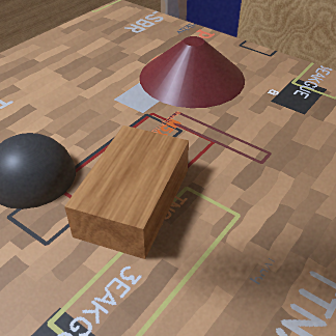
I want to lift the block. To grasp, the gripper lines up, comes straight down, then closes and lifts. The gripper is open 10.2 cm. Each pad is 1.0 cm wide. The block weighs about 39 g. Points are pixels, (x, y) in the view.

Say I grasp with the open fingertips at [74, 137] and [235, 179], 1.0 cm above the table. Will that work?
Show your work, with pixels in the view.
Way in: clear.
The fingers overlap it by 1.4 cm from their tips.
Width at the pads: 4.0 cm
Once gripped, the pads press on it head-on.
Weight: about 39 g
Center of mass: [133, 186], 2.8 cm horizontally from the middle of where it's gripped
The pads can hold that.
Answer: Yes.
